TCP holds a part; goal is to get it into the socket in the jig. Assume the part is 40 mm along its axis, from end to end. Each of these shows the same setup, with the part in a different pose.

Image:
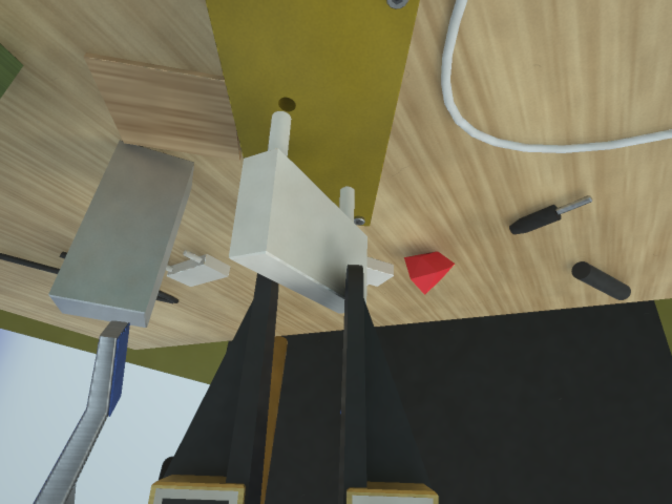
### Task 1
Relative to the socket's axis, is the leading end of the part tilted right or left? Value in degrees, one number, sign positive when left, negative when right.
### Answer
+3
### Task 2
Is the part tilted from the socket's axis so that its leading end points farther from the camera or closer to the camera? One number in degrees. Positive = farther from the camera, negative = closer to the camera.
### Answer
-6
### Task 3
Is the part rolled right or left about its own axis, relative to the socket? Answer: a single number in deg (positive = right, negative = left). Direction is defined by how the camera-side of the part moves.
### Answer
-29

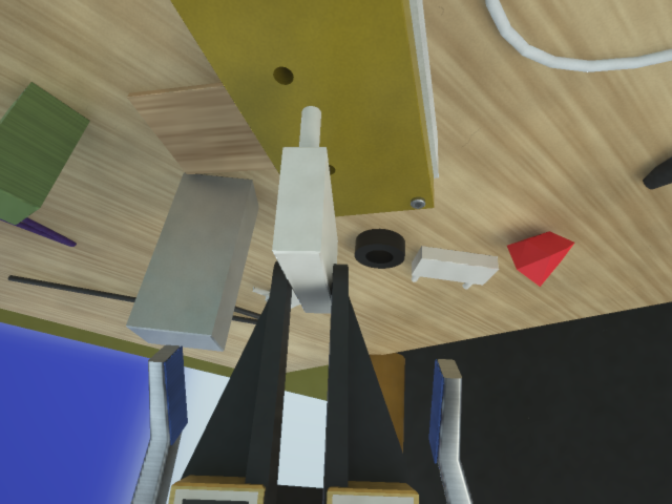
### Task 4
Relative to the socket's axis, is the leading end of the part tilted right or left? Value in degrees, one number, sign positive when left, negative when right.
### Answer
+5
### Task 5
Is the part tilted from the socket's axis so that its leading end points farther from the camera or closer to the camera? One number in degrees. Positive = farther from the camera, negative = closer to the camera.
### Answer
-6
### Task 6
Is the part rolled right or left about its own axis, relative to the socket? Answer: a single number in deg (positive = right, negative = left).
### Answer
+15

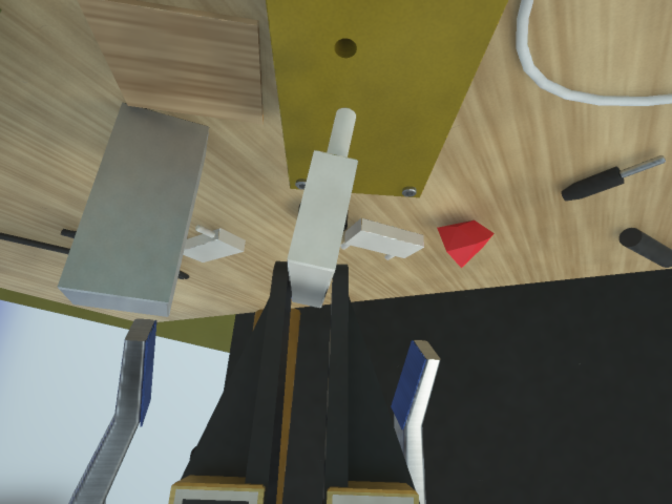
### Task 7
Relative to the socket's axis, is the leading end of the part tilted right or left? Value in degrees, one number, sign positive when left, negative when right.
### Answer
-8
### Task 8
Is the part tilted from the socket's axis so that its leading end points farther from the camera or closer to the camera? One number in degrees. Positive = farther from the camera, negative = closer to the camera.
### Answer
-6
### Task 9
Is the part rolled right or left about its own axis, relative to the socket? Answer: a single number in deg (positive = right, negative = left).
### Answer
+4

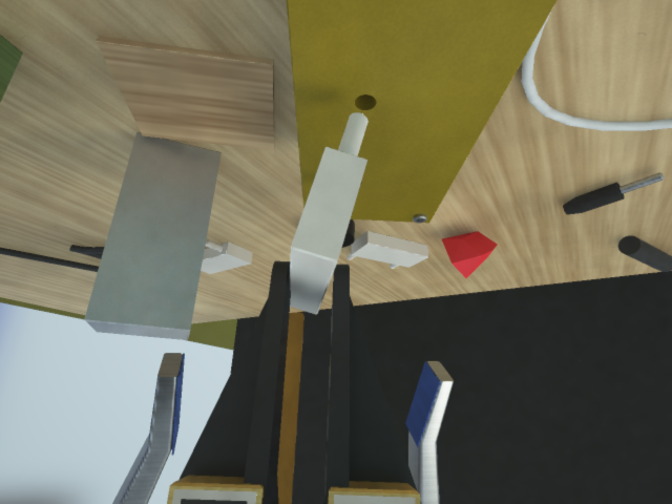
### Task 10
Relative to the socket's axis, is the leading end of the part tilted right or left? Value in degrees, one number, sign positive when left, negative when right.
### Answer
-13
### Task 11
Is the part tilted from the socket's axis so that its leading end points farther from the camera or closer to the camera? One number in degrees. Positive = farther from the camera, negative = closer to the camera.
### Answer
+1
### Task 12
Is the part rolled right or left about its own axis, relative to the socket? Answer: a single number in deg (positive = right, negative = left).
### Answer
+5

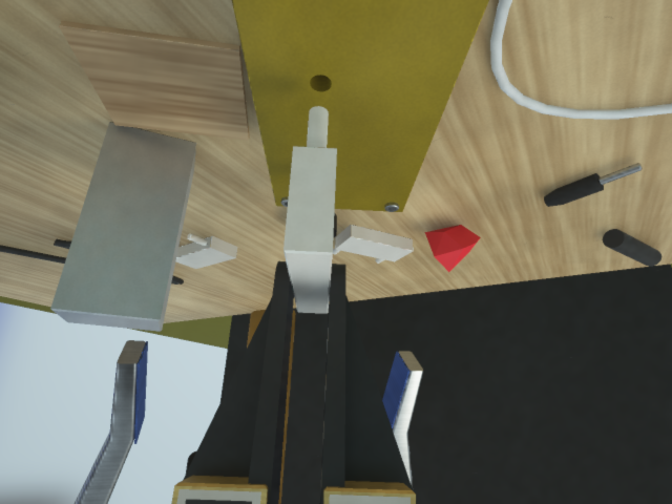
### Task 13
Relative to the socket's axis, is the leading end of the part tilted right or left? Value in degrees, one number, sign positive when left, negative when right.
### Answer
0
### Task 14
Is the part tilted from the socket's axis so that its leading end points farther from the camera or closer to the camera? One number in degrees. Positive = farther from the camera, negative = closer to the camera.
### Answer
0
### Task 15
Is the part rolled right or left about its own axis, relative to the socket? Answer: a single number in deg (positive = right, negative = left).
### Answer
0

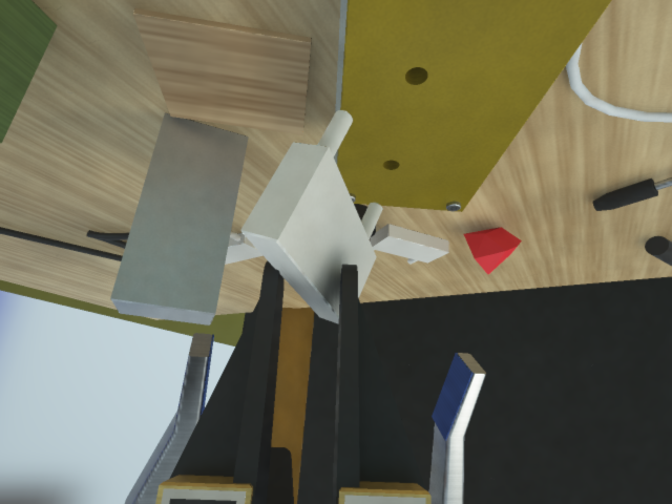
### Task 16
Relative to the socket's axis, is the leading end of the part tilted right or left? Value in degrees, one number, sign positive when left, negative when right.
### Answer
-20
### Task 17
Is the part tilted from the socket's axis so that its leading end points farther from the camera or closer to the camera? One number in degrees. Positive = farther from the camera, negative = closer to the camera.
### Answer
+3
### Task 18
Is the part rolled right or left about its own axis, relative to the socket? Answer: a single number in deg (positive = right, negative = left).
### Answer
-21

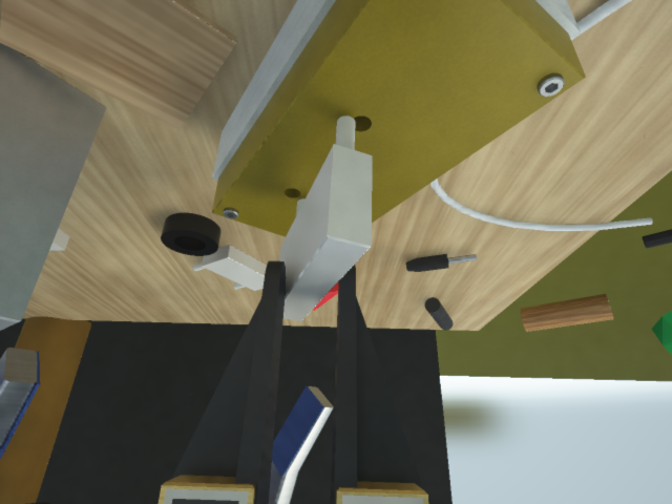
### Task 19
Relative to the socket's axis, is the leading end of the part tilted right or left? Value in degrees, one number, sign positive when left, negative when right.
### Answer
-2
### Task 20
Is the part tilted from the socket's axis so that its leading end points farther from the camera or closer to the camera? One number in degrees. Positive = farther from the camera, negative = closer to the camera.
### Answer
+2
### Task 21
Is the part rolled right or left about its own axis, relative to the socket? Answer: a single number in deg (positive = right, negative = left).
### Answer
-13

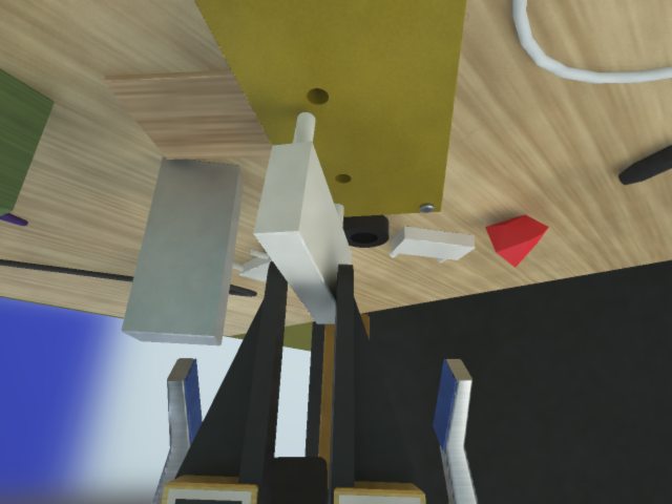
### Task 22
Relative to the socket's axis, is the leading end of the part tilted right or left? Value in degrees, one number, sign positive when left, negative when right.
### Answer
-3
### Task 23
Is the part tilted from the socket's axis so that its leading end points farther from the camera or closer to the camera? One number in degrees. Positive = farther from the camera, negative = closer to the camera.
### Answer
+8
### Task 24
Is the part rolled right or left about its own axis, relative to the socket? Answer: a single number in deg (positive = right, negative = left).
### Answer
-2
